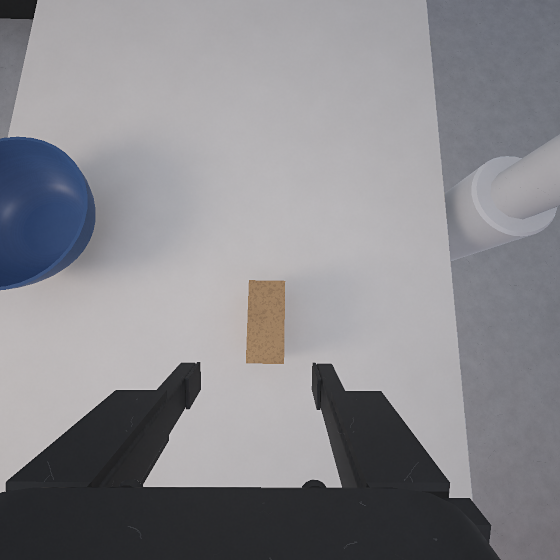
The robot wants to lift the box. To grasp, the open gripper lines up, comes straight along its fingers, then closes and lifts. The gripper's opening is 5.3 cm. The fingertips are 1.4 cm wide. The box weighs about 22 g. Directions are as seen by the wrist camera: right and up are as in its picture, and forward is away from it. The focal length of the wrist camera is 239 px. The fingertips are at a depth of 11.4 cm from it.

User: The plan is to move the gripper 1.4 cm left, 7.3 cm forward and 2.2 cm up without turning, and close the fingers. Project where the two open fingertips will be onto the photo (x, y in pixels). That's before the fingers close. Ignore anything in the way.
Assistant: [214, 310] and [281, 310]

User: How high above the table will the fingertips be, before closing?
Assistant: 5.9 cm

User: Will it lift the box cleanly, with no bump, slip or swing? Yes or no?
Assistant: No

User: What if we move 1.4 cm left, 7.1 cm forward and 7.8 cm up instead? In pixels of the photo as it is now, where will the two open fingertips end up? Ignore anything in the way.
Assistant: [213, 238] and [281, 239]

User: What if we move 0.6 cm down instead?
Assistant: [201, 388] and [311, 388]
